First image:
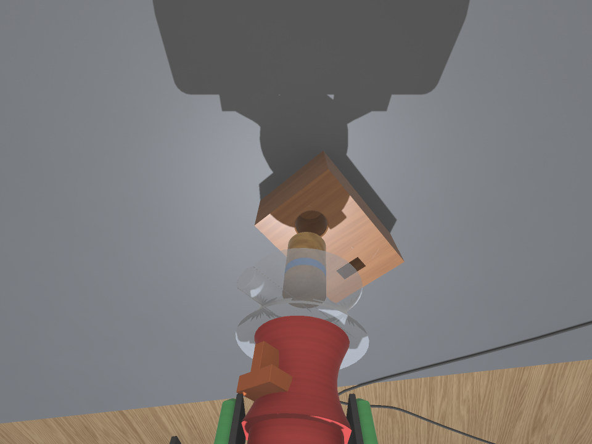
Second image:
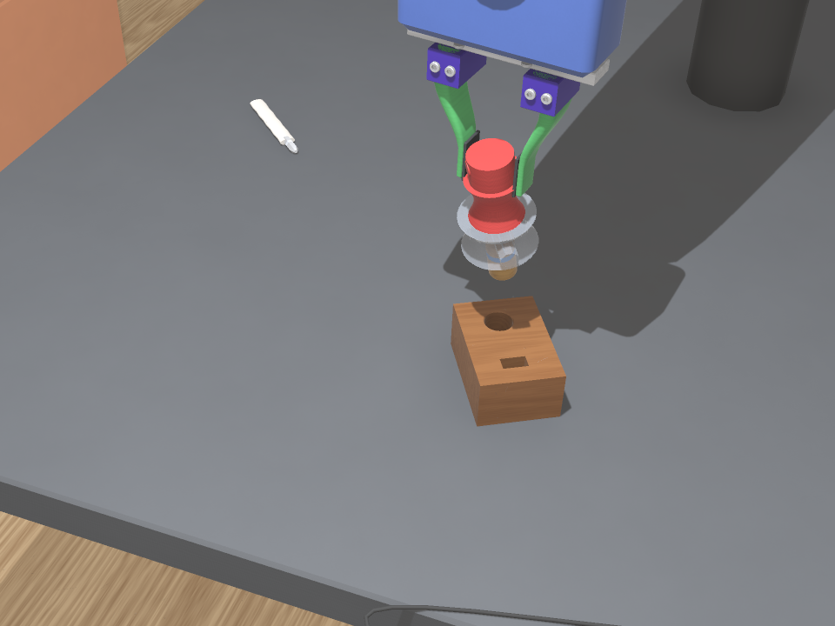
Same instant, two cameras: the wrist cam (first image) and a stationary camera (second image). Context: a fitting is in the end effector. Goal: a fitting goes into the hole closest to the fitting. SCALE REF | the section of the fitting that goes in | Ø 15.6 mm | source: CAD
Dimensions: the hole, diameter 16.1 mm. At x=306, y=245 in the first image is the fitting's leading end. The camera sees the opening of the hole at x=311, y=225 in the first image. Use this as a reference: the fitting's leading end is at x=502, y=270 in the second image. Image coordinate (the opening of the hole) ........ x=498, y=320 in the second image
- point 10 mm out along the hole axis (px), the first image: x=312, y=235
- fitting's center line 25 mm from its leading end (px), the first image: x=304, y=294
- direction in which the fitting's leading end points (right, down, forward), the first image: [0.06, -0.65, 0.76]
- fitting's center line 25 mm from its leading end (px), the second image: x=499, y=238
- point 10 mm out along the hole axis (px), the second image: x=500, y=307
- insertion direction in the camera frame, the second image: [-0.03, 0.77, 0.64]
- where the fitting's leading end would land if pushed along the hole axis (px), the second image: x=499, y=311
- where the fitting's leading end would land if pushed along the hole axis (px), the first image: x=305, y=213
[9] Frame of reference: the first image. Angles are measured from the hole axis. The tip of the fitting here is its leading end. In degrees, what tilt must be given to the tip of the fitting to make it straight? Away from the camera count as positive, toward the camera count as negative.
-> +12°
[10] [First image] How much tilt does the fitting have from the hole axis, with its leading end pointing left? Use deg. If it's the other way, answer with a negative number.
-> -5
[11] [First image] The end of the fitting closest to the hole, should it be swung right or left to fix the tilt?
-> It should be swung left.
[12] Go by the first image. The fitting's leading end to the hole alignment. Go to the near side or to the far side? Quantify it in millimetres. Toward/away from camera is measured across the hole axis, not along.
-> 7.3 mm to the far side
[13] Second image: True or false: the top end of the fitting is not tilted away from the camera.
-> True
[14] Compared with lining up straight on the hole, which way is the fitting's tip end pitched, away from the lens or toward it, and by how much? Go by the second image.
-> Away from the lens, 10°
